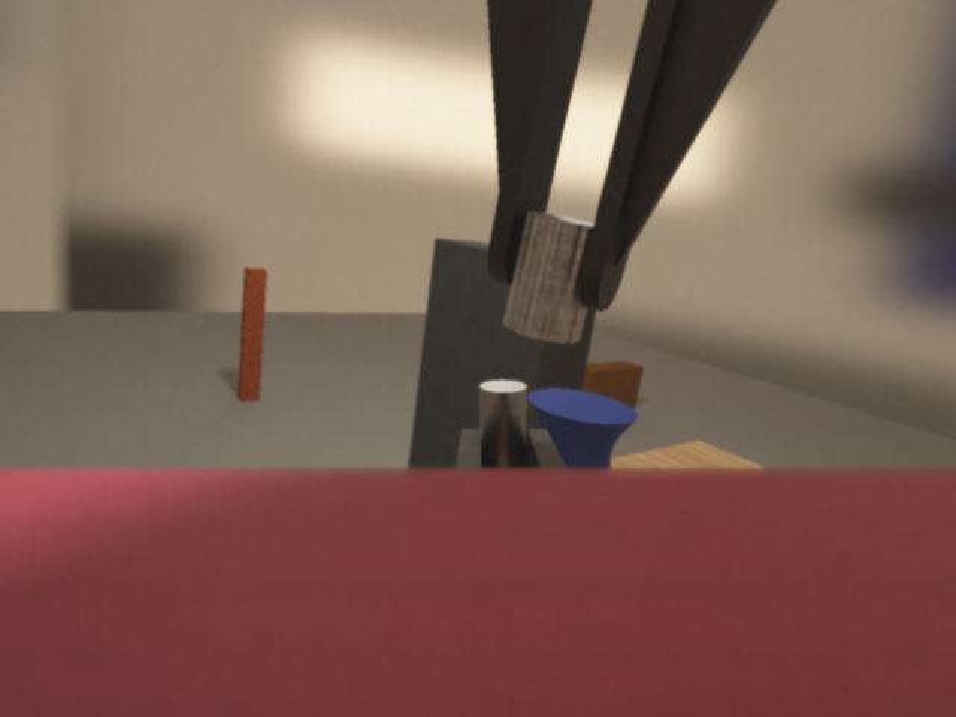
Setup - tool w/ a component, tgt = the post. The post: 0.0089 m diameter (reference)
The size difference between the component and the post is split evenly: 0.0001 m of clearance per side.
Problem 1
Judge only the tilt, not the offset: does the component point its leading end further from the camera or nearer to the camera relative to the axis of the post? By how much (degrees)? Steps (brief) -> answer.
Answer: If it were straight, the component would be seen about 80° from end-on
It's seen about 77° from end-on
Its back end leans 80 - 77 = 3° nearer to the camera, so its leading end points further from the camera
=> Further, 3°

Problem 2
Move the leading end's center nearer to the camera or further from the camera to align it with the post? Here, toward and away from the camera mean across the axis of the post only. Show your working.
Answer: Leading end at [541, 330], post at [503, 386]
Gap along the axis ≈ 11.6 mm
Pushed straight on, it lands at [539, 391]
Its miss has a component of 4.4 px nearer to the camera
Scale that way ≈ 1.36 px/mm
Offset = 4.4 / 1.36 = 3.2 mm
=> Further

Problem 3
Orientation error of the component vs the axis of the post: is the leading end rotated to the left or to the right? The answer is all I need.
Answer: Left

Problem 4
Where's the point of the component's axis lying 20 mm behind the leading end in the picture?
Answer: [566, 221]

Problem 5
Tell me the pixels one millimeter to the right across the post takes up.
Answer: 5.2

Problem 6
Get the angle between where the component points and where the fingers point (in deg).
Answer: 0°

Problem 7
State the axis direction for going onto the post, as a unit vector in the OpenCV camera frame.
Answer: [0.00, 0.98, 0.21]

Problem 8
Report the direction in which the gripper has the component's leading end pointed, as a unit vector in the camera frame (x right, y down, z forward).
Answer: [-0.19, 0.94, 0.29]

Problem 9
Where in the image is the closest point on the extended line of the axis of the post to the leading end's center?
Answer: [504, 327]

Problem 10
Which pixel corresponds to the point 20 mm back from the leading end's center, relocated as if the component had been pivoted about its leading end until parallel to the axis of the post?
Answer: [543, 219]
